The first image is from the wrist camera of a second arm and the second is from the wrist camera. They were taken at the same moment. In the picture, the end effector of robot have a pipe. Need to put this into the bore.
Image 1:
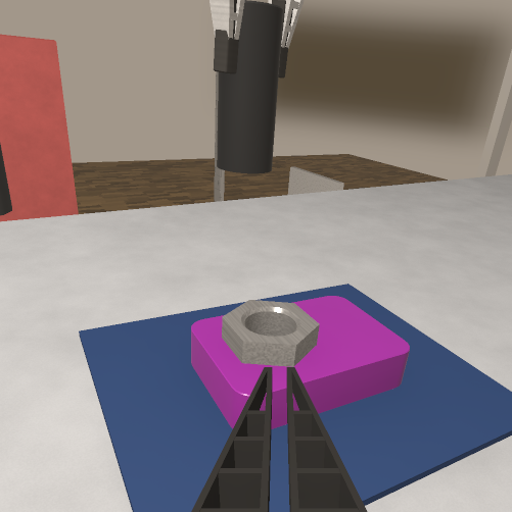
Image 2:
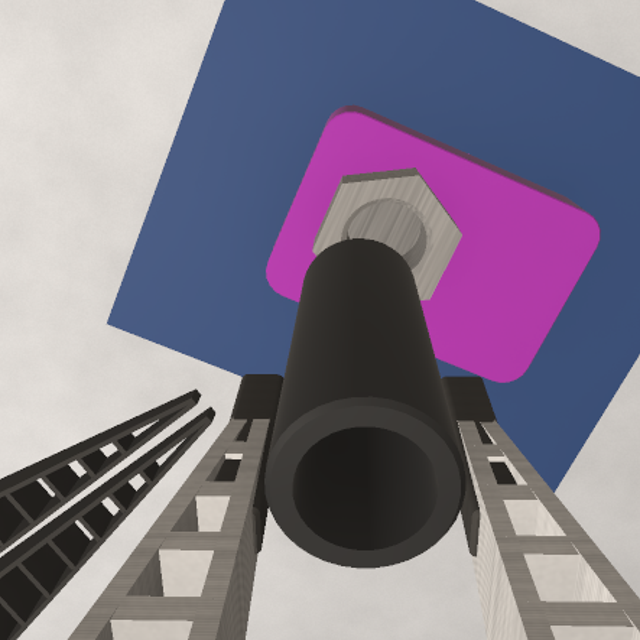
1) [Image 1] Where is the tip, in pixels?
(244, 167)

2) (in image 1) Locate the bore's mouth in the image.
(271, 320)

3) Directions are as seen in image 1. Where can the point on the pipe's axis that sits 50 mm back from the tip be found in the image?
(250, 38)

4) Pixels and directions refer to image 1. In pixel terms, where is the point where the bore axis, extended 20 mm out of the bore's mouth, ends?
(273, 286)

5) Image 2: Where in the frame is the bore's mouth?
(387, 243)

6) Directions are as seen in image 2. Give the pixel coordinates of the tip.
(359, 292)

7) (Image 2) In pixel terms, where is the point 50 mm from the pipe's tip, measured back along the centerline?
(363, 433)

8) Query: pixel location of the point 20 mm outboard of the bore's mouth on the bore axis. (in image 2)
(390, 263)

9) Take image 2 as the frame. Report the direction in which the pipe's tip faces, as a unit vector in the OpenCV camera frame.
[0.01, -0.26, 0.97]

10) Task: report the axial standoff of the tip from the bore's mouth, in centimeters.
7.73 cm

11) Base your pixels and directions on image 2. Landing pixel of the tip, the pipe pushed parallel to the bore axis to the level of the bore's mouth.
(356, 202)

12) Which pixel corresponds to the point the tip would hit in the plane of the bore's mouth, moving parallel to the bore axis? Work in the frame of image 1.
(237, 318)

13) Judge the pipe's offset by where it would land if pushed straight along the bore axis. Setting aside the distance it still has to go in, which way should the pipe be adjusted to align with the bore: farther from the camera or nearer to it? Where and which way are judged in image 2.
Farther

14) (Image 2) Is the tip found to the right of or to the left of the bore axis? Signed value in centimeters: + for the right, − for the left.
-0.88

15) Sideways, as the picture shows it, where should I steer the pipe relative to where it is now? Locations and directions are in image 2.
Further right
